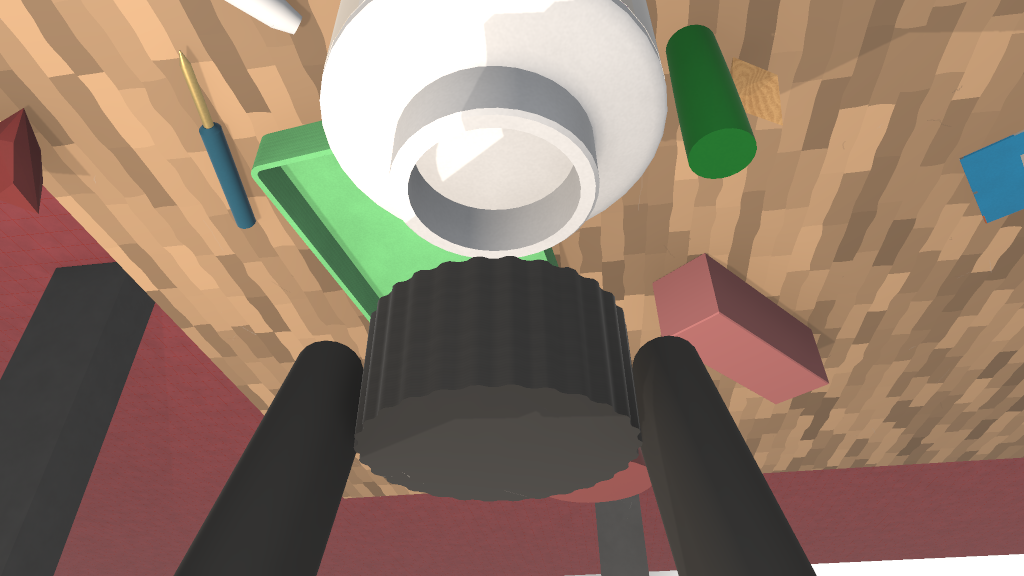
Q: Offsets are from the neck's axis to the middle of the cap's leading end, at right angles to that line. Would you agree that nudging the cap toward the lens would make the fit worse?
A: No
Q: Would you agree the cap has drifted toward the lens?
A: No
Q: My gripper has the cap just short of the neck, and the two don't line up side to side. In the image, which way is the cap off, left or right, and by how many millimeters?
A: Right, 0.8 mm
